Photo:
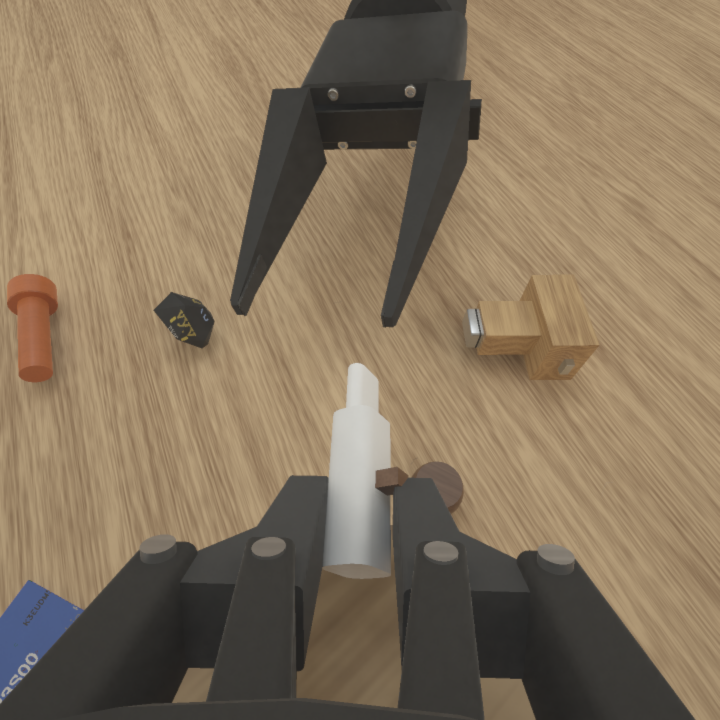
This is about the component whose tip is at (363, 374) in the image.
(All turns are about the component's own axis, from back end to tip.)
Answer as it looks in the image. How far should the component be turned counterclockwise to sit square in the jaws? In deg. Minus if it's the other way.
-29.3
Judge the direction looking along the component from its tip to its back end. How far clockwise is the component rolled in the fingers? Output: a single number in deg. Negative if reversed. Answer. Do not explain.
29.3
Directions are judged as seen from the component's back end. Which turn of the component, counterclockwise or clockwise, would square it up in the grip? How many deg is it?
29.3° clockwise
